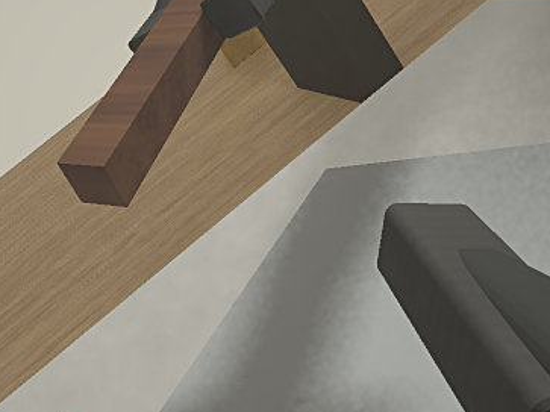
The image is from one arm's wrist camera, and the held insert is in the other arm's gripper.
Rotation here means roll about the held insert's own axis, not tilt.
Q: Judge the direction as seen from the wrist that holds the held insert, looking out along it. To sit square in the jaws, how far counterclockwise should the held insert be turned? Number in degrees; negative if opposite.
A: -21.7
